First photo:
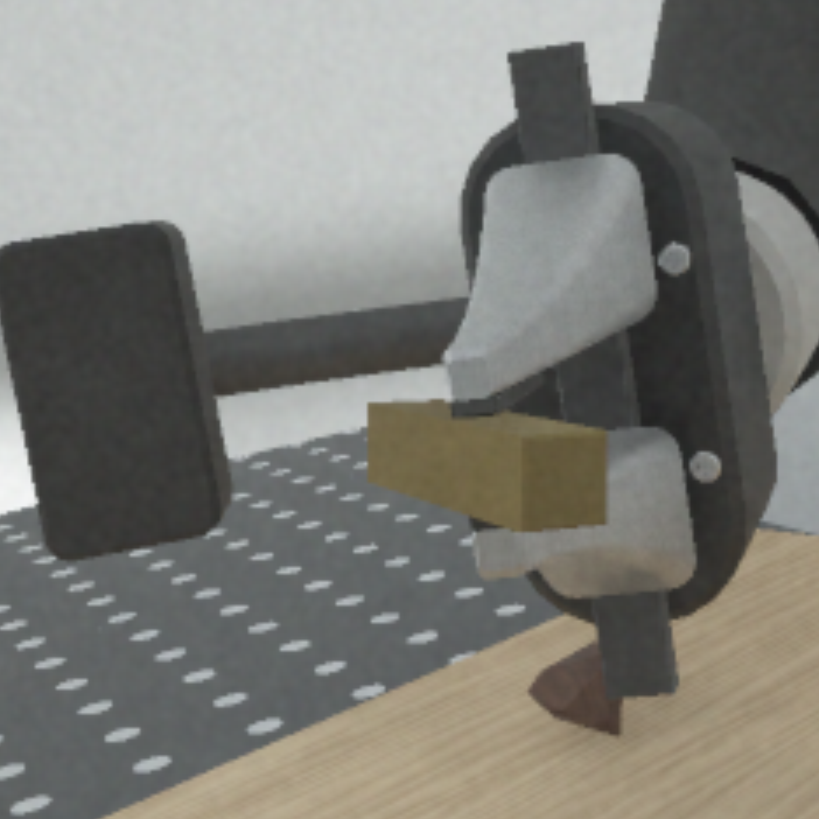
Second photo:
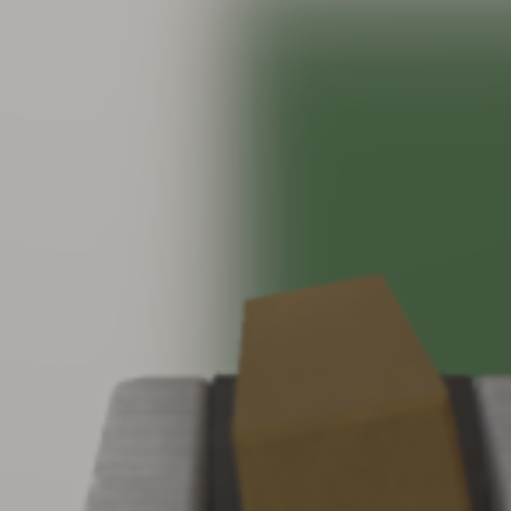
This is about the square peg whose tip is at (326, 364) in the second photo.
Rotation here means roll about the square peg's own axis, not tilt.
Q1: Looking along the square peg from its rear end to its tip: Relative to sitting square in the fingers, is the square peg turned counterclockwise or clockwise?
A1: Counterclockwise
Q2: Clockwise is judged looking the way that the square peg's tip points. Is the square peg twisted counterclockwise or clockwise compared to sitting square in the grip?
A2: Counterclockwise
